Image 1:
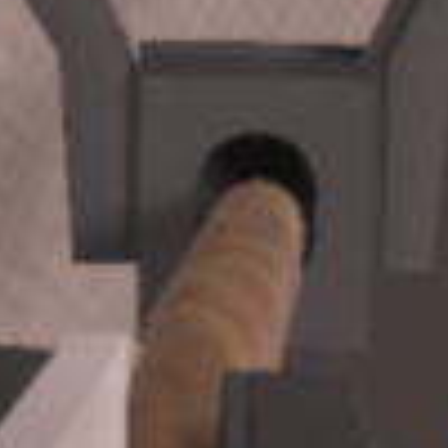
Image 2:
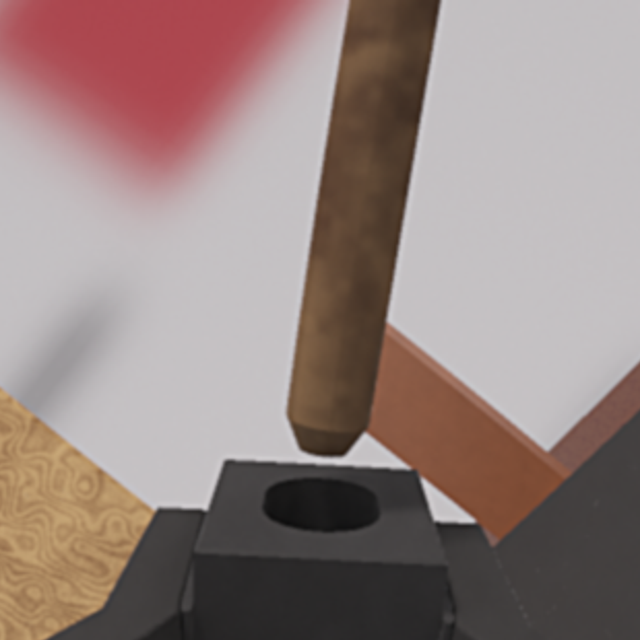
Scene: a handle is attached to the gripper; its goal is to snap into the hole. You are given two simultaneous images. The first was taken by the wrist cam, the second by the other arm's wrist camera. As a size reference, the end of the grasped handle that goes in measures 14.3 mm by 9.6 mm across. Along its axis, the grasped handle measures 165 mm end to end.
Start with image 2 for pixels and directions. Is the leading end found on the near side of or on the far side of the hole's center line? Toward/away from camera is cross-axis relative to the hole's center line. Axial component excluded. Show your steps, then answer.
Leading end at [322, 446], hole at [321, 502]
Gap along the axis ≈ 6.2 mm
Pushed straight in, it lands at [319, 496]
Its miss has a component of 6.9 px to the far side
Scale that way ≈ 2.9 px/mm
Offset = 6.9 / 2.9 = 2.4 mm
Answer: far side

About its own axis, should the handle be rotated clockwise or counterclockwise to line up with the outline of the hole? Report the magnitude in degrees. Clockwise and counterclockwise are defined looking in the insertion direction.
counterclockwise, 1°
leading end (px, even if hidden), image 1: [258, 242]
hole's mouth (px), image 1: [255, 213]
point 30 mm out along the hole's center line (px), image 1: [262, 257]
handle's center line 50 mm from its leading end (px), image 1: [221, 333]
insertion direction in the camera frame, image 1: [-0.04, -0.27, 0.96]
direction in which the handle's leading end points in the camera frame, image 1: [0.04, -0.27, 0.96]
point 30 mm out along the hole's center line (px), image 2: [338, 243]
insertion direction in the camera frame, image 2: [-0.07, 0.92, 0.39]
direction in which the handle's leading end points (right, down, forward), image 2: [-0.16, 0.91, 0.39]
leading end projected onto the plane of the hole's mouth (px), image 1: [257, 234]
